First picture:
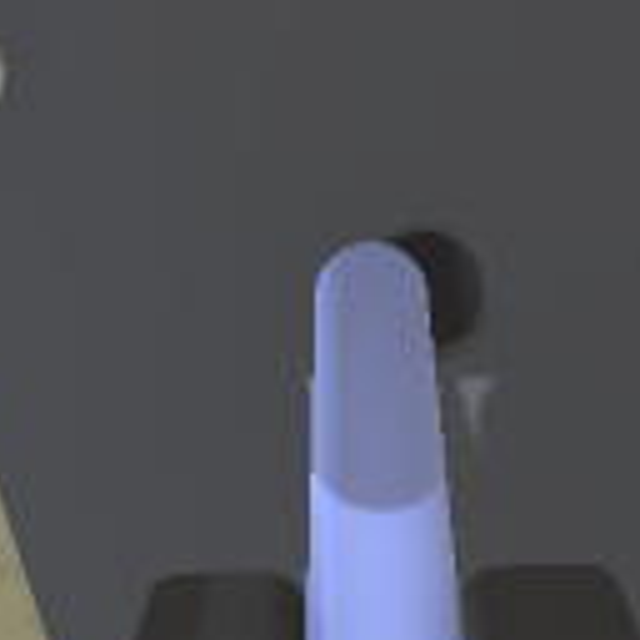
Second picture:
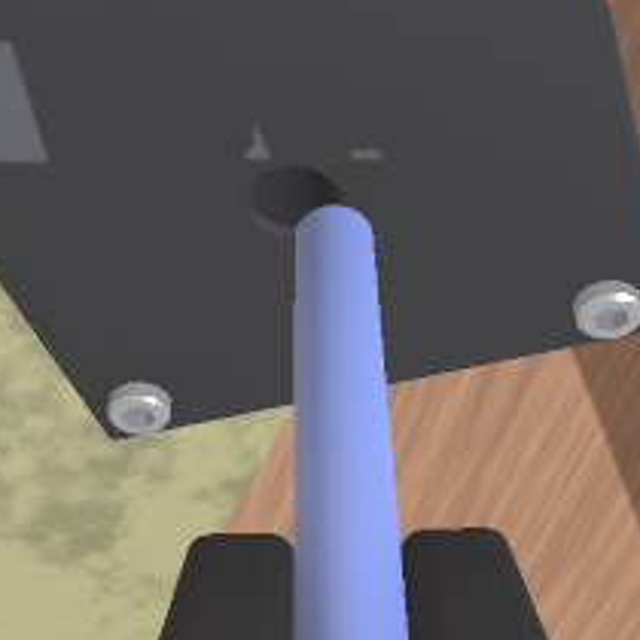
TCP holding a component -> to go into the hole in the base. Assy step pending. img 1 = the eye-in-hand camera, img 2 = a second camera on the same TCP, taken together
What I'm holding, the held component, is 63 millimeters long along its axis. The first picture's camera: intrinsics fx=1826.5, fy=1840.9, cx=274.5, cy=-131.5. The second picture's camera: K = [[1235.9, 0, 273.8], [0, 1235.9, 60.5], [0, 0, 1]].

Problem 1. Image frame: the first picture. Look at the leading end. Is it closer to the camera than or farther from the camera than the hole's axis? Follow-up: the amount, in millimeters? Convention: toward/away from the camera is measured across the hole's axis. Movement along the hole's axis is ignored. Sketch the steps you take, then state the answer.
The first picture: leading end at [371, 294], hole at [427, 293]
The second picture: leading end at [333, 237], hole at [292, 202]
Let g be the gap along the axis, d the offset away from the first picture's camera, and s the offset to the right in the first picture
s ≈ -3.1 mm
In the first picture it looks -0.4 mm out along the axis: 0.28 g + 0.96 d + 0.05 s = -0.4
In the second picture it looks 2.7 mm out along the axis: 0.7 g - 0.71 d + 0.07 s = 2.7
Solving: g = 3.0 mm, d = -1.1 mm
Final answer: closer, 1.1 mm
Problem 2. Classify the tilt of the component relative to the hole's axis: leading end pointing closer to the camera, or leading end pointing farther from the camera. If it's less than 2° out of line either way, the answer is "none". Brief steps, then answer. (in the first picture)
If it were straight, the component would be seen about 16° from end-on
It's seen about 26° from end-on
Its rear end leans 26 - 16 = 10° farther from the camera, so its leading end points closer to the camera
Final answer: closer
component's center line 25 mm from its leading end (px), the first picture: [381, 567]
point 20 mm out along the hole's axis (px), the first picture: [445, 418]
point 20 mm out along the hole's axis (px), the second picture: [293, 412]
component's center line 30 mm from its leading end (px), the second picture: [347, 551]
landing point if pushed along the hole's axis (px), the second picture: [332, 209]
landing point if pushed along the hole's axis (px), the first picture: [370, 278]
